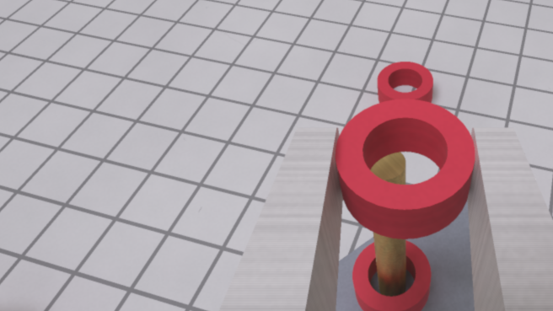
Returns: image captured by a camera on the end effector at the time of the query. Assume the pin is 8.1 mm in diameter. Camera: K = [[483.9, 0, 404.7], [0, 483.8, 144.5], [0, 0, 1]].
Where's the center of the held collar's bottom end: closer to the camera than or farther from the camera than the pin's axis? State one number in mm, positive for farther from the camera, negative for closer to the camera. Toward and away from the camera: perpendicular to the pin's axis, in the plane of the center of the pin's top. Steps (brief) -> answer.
Lower end at [405, 182], pin at [385, 163]
Gap along the axis ≈ 7.7 mm
Pushed straight on, it lands at [405, 205]
Its miss has a component of 43.3 px closer to the camera
Scale that way ≈ 4.24 px/mm
Offset = 43.3 / 4.24 = 10.2 mm
Answer: -10.2
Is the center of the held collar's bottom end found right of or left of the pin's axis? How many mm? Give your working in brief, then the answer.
Lower end at [405, 182], pin at [385, 163]
Gap along the axis ≈ 7.7 mm
Pushed straight on, it lands at [405, 205]
Its miss has a component of 18.0 px right
Scale that way ≈ 5.14 px/mm
Offset = 18.0 / 5.14 = 3.5 mm
Answer: right, 3.5 mm
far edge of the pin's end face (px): [385, 147]
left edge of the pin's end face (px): [365, 163]
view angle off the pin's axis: 37°
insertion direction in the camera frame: [0.00, 0.63, 0.78]
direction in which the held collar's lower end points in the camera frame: [0.00, 0.63, 0.78]
